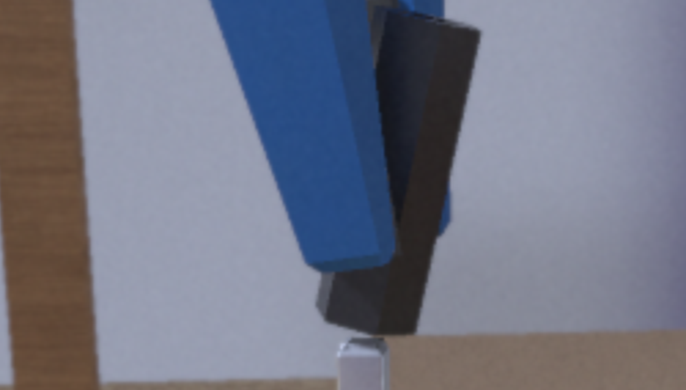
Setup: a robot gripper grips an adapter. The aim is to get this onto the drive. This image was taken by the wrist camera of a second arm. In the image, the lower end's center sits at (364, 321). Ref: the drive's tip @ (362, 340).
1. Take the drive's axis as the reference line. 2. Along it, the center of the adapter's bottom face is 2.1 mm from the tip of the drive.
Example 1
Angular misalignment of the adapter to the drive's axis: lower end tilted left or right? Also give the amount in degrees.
Left, 13°

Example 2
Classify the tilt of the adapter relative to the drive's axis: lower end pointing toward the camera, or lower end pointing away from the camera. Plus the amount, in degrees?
Away, 3°

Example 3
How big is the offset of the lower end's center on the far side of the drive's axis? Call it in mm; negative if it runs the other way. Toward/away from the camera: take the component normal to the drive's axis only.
2.2

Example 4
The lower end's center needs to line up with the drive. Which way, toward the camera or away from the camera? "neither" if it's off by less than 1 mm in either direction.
Toward

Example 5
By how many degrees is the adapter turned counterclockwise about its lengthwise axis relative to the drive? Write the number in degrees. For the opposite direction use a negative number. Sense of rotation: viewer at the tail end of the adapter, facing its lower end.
-10

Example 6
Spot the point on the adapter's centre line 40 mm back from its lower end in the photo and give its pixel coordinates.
(426, 26)

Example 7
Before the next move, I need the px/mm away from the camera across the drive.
1.6

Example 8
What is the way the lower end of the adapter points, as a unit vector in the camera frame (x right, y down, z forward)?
[-0.21, 0.94, 0.27]

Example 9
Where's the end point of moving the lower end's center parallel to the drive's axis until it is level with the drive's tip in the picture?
(365, 337)

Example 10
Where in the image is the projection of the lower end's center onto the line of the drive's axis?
(362, 325)
